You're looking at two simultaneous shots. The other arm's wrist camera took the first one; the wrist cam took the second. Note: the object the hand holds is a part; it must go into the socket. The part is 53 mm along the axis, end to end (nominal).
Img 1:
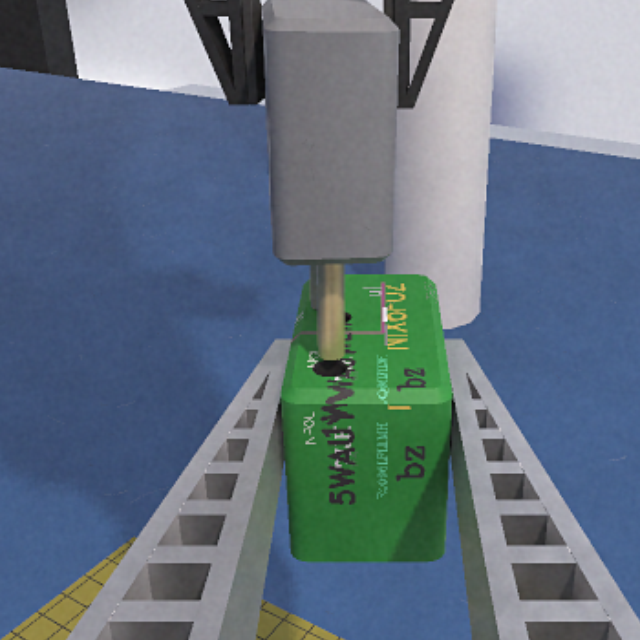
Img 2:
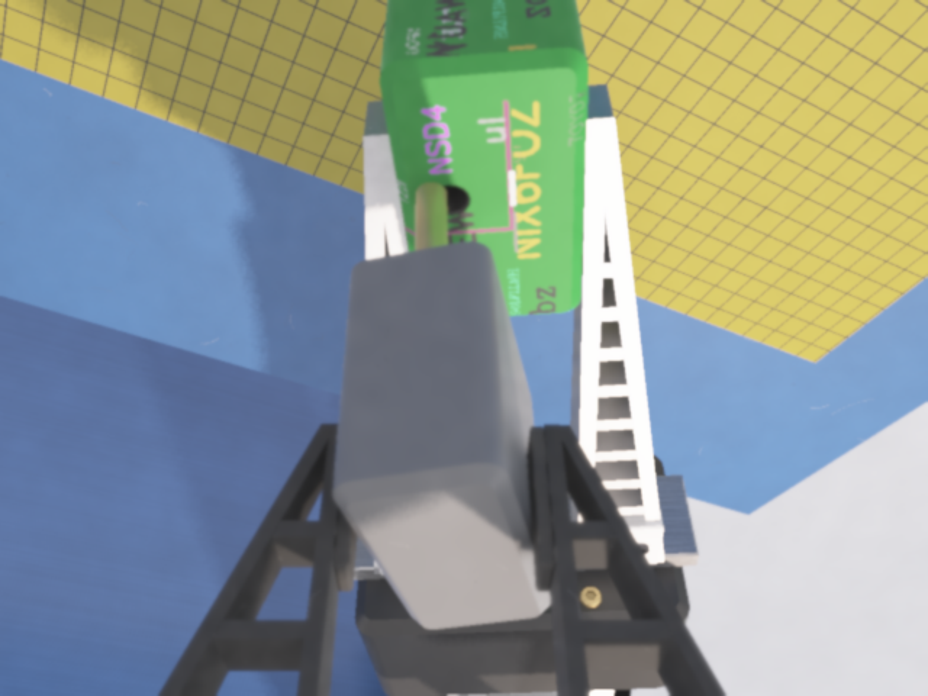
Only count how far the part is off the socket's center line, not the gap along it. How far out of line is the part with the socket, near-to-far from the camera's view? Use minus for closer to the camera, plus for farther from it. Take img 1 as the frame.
+2.5 mm
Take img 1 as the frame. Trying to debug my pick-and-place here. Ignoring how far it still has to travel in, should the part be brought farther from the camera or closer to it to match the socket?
Closer
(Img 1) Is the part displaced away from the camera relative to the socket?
Yes
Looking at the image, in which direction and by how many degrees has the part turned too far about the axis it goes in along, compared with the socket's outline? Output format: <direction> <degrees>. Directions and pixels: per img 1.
counterclockwise 8
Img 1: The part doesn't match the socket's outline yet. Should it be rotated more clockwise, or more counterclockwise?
It should be rotated more clockwise.
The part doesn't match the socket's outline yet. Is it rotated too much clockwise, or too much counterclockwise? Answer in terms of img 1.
It's rotated too much counterclockwise.
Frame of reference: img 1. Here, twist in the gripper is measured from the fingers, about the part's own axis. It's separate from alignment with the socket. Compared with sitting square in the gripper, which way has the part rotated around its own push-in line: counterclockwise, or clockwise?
It has rotated counterclockwise, by 14 degrees.
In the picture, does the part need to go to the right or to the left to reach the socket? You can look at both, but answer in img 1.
It needs to go to the right.
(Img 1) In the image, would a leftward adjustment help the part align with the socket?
No
